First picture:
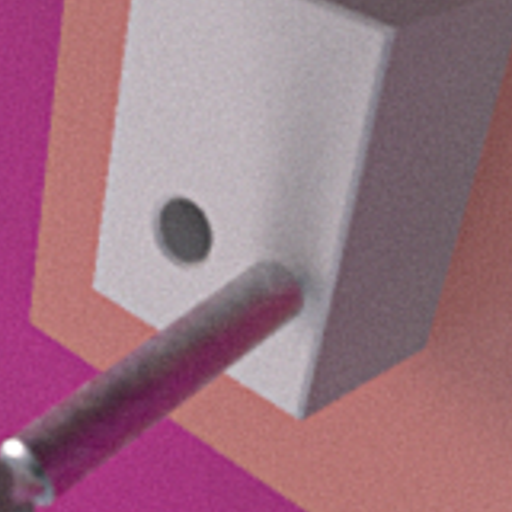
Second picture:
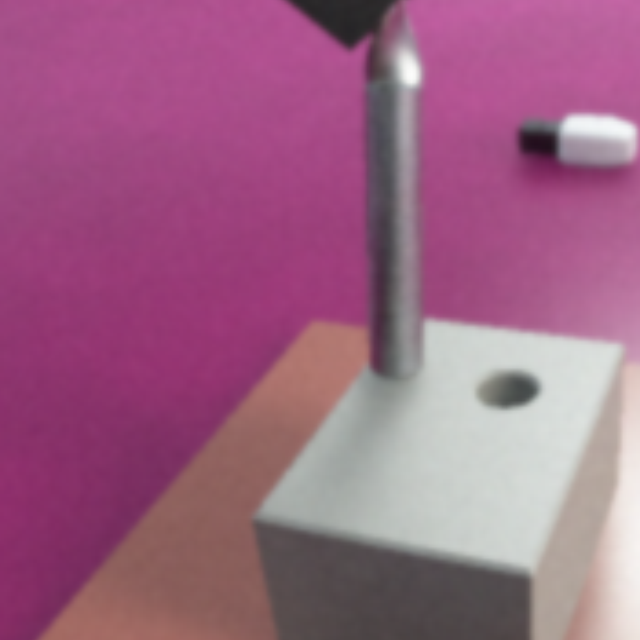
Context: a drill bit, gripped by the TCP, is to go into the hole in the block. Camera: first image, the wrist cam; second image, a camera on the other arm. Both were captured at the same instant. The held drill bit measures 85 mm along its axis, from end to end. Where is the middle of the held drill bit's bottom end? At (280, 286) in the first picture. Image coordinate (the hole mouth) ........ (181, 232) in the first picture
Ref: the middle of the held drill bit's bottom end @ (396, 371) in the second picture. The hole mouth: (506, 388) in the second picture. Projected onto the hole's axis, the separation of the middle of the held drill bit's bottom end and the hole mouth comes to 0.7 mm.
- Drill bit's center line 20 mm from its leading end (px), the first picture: (153, 380)
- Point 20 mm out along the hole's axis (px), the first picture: (55, 286)
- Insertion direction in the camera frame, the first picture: [0.74, -0.30, 0.60]
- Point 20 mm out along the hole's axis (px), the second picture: (501, 249)
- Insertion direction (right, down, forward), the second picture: [0.08, 0.87, 0.49]
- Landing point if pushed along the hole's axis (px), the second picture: (396, 375)
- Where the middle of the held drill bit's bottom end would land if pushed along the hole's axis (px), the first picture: (285, 284)
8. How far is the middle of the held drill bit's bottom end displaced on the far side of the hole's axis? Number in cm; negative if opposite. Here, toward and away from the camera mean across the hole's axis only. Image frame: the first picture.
-1.10
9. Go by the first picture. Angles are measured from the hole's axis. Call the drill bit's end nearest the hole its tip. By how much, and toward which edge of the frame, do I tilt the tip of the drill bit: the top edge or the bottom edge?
8° toward the bottom edge
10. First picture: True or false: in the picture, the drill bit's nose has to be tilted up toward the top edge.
False
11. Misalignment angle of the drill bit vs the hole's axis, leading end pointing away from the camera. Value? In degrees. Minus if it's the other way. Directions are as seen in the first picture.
-8
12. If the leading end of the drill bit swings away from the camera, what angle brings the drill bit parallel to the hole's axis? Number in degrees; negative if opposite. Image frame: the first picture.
8
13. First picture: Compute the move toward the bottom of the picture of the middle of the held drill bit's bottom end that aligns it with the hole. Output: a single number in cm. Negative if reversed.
-1.00
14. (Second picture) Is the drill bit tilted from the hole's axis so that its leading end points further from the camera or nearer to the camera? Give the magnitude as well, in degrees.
Nearer, 11°
